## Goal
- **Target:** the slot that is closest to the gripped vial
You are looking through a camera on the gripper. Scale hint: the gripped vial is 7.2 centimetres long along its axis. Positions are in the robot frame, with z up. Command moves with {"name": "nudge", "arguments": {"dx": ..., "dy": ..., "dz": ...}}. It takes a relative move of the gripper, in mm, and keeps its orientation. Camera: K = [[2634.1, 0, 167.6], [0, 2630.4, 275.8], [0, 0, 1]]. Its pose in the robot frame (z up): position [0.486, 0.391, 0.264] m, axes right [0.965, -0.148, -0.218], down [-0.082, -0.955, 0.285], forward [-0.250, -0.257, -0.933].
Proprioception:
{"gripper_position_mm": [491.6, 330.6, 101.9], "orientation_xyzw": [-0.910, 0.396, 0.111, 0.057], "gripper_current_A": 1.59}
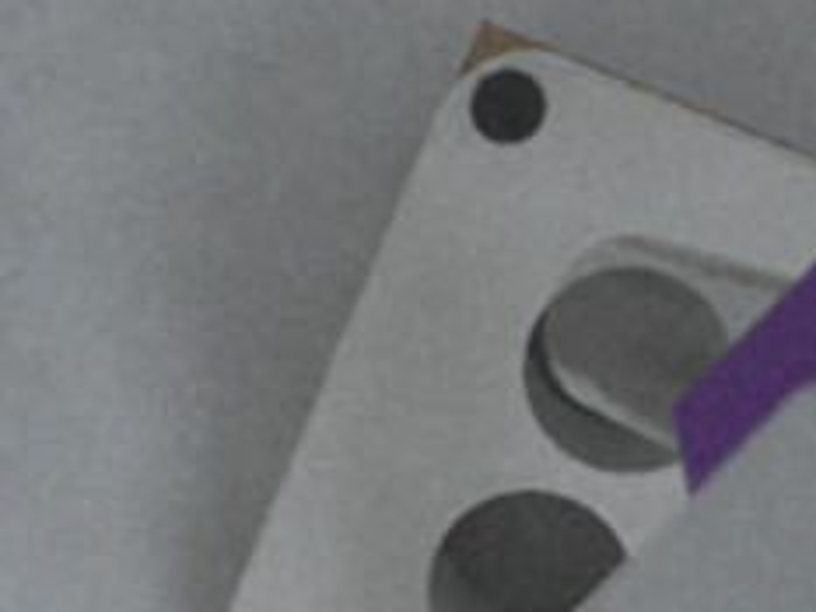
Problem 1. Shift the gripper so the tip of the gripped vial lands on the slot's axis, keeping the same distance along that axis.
{"name": "nudge", "arguments": {"dx": -0.1, "dy": -5.5, "dz": 1.0}}
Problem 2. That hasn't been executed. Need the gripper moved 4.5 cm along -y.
{"name": "nudge", "arguments": {"dx": 0.0, "dy": -45.0, "dz": 0.0}}
